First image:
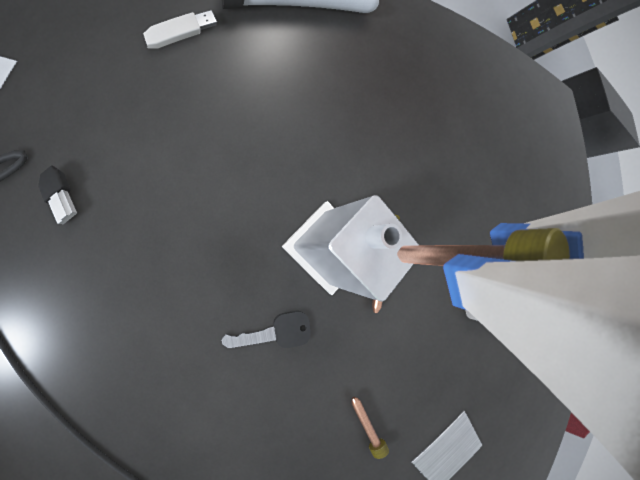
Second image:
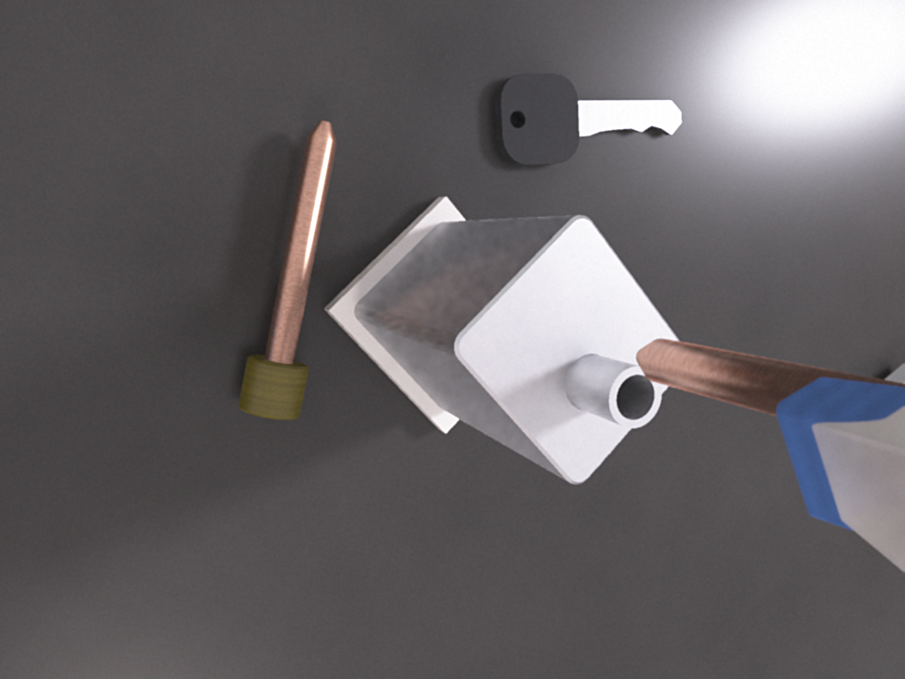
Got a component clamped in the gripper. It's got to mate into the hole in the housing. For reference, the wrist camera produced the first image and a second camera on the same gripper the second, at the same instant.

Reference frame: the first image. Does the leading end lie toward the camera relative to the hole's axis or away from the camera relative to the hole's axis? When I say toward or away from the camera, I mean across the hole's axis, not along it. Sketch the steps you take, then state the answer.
The first image: leading end at [399, 253], hole at [391, 236]
The second image: leading end at [642, 356], hole at [635, 397]
Let g be the gap along the axis, d the offset away from the first image's camera, and s the offset downward in the first image
s ≈ 6.5 mm
In the first image it looks 2.5 mm out along the axis: 0.54 g + 0.84 d - 0.05 s = 2.5
In the second image it looks -0.8 mm out along the axis: 0.62 g - 0.75 d - 0.23 s = -0.8
Solving: g = 2.9 mm, d = 1.5 mm
=> Away

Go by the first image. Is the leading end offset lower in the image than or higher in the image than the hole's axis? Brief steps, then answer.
Leading end at [399, 253], hole at [391, 236]
Gap along the axis ≈ 2.9 mm
Pushed straight in, it lands at [395, 253]
Its miss has a component of 17.7 px down in the image
Scale that way ≈ 2.74 px/mm
Offset = 17.7 / 2.74 = 6.5 mm
=> Lower

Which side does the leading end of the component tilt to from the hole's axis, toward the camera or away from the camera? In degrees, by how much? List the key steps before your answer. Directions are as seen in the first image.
If it were straight, the component would be seen about 34° from end-on
It's seen about 34° from end-on
Its back end leans 34 - 34 = 0°
=> 0°
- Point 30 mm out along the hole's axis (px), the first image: [447, 232]
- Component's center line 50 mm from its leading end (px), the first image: [516, 258]
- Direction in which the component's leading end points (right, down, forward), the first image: [-0.32, 0.02, 0.95]
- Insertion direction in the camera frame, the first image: [-0.32, 0.02, 0.95]
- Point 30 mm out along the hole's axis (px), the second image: [802, 451]
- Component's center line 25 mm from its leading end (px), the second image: [784, 389]
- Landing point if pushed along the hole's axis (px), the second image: [630, 353]
